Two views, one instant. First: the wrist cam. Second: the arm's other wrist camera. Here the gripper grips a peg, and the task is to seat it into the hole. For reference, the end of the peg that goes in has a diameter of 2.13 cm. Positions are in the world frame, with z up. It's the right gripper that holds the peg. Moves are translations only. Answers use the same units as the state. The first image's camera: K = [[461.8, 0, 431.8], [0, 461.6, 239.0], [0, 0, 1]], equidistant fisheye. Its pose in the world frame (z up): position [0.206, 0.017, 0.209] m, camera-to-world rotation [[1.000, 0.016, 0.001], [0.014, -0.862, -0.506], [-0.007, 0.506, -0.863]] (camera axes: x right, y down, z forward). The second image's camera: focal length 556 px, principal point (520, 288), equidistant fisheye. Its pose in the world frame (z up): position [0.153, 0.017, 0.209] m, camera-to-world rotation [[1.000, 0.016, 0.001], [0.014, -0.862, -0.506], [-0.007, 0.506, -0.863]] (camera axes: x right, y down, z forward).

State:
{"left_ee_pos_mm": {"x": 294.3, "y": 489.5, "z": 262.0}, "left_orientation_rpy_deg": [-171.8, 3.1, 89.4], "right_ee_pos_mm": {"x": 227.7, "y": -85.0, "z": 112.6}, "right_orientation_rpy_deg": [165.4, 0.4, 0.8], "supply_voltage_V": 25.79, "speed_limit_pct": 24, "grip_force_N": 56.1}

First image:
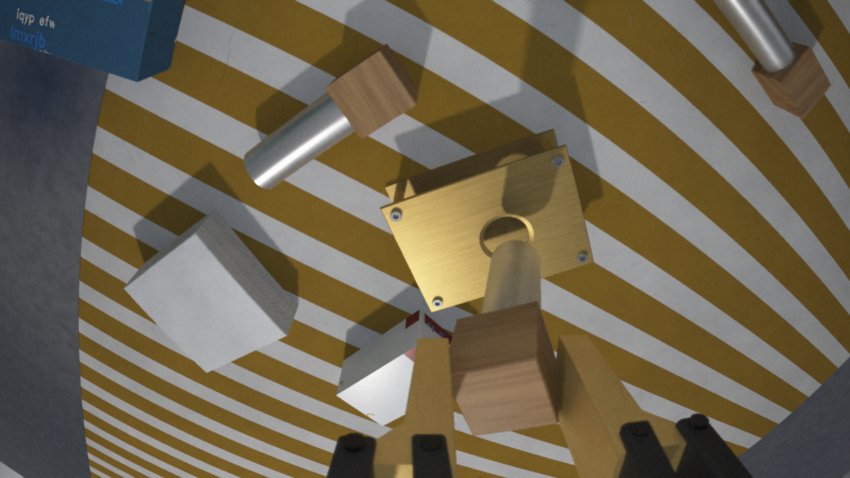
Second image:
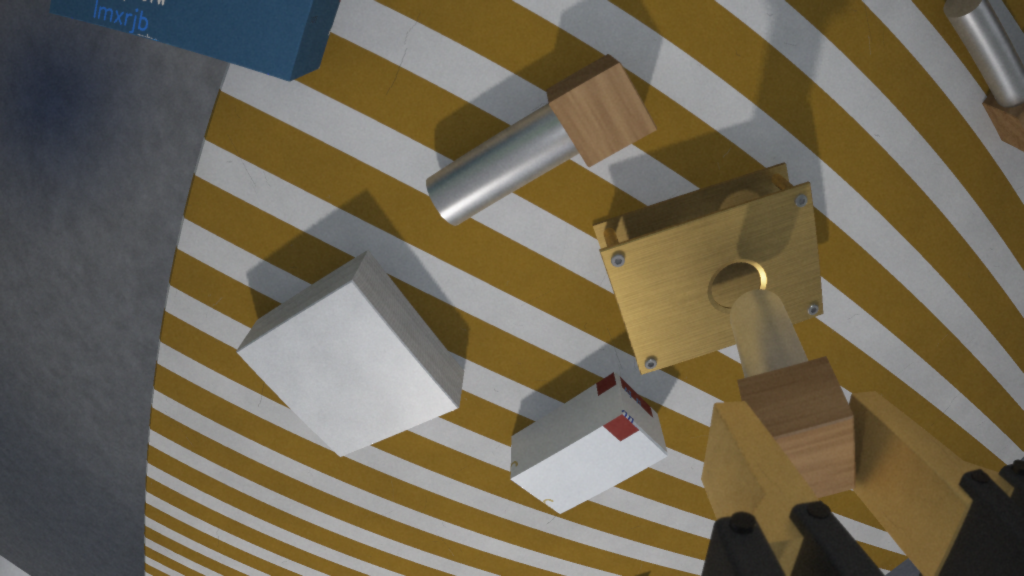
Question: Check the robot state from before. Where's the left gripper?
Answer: {"x": 294.3, "y": 489.5, "z": 262.0}
